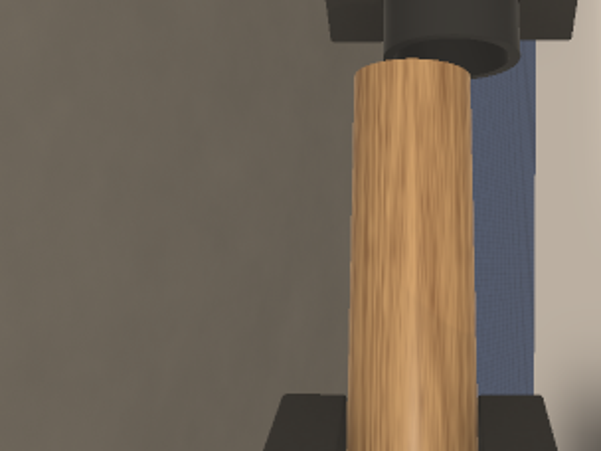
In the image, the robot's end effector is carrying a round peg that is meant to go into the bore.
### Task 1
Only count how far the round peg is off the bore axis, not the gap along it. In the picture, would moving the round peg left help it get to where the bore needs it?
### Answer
No
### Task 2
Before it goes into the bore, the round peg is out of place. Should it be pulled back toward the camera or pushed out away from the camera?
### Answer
Pushed out
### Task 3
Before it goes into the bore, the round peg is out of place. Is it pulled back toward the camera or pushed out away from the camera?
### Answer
Pulled back
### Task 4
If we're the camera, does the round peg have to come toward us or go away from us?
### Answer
away from us
